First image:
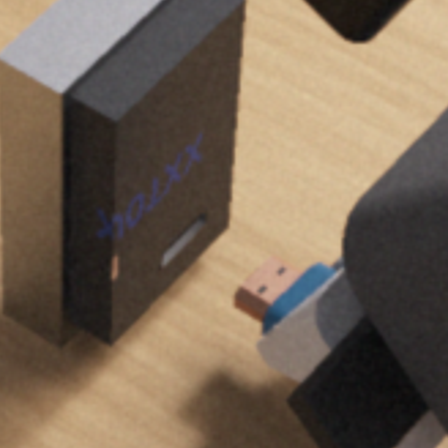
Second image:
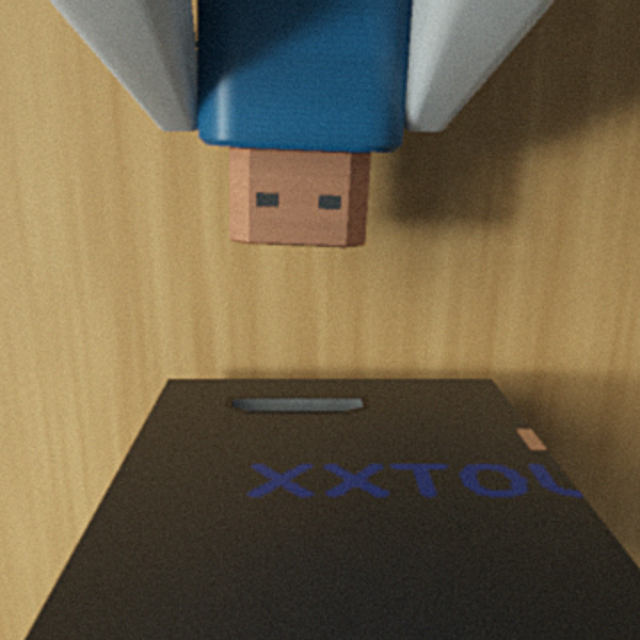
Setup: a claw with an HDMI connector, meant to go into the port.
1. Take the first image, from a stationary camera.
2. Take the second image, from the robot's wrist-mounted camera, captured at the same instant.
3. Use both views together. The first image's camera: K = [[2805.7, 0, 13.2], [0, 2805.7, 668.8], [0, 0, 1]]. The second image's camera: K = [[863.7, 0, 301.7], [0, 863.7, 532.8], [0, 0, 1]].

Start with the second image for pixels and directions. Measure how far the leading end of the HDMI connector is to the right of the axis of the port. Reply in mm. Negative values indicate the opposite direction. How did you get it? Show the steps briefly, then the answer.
Tip at (297, 243), port at (297, 405)
Gap along the axis ≈ 17.2 mm
Pushed straight in, it lands at (297, 405)
Its miss has a component of 0.6 px right
Scale that way ≈ 8.97 px/mm
Offset = 0.6 / 8.97 = 0.1 mm
=> 0.1
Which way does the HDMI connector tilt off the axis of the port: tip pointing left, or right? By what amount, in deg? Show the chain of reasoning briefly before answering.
Tip at (297, 243)
20 mm back along its center line: (304, 18)
If it were straight, that would be at (296, 19)
The difference has a component of 7.6 px right
At about 10.71 px/mm, that's 7.6 / 10.71 = 0.7 mm
Its rear end leans asin(0.7 / 20) = 2° that way, so its tip points left
=> 2° left
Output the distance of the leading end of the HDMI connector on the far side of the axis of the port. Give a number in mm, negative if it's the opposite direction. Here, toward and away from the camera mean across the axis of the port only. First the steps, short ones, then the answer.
The second image: tip at (297, 243), port at (297, 405)
The first image: tip at (254, 277), port at (185, 236)
Let g be the gap along the axis, d the offset away from the second image's camera, and s the offset to the right in the second image
s ≈ 0.1 mm
In the second image it looks 16.5 mm out along the axis: 0.96 g + 0.28 d = 16.5
In the first image it looks 0.1 mm across the axis (down is positive): 0.58 d + 0.81 s = 0.1
Solving: g = 17.2 mm, d = 0.0 mm
=> 0.0
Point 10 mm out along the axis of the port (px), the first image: (225, 260)
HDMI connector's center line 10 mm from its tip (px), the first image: (294, 301)
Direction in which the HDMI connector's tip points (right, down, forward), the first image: [-0.76, -0.53, 0.38]
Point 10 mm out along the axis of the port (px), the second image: (296, 314)
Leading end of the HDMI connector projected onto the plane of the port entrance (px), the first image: (184, 236)
